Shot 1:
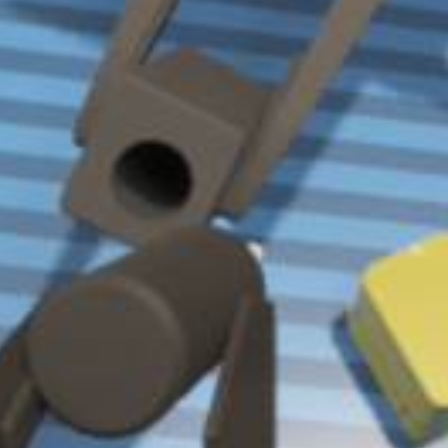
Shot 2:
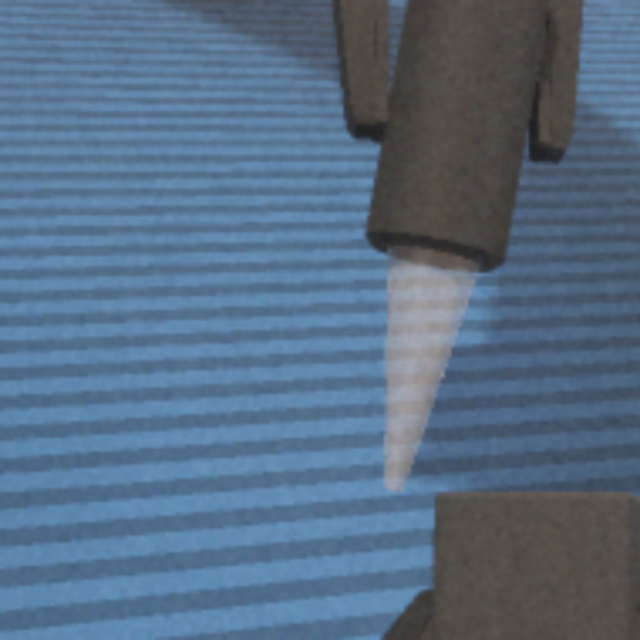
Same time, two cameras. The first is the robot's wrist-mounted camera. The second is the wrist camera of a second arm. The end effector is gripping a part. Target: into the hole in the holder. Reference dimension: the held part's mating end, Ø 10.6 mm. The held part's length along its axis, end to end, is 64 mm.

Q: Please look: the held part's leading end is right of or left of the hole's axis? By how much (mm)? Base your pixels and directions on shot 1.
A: Right, 15.0 mm
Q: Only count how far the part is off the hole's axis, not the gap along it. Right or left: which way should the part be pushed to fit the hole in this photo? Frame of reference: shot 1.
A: It should be pushed to the left.
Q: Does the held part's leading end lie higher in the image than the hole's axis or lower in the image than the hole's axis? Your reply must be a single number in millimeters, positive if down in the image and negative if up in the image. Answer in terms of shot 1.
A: +10.3
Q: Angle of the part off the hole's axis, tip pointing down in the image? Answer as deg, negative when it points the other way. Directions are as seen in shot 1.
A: +5
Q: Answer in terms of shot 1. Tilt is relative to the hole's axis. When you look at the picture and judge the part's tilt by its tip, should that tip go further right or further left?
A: The tip should go further left.
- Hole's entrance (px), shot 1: [151, 180]
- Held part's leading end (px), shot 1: [255, 252]
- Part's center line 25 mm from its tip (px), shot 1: [209, 284]
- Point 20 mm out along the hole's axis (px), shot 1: [123, 210]
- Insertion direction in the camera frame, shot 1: [0.00, -0.13, 0.99]
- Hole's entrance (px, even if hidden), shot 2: [545, 495]
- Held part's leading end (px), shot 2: [393, 490]
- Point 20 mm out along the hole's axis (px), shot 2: [548, 322]
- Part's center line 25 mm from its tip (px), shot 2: [430, 279]
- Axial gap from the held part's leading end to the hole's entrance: 0.8 mm
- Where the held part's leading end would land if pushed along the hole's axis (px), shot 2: [393, 496]
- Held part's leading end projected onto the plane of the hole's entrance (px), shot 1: [256, 251]
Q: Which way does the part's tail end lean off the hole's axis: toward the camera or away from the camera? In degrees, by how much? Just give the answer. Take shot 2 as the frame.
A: Toward, 3°
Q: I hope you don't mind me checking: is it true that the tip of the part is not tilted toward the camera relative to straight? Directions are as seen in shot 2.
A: Yes
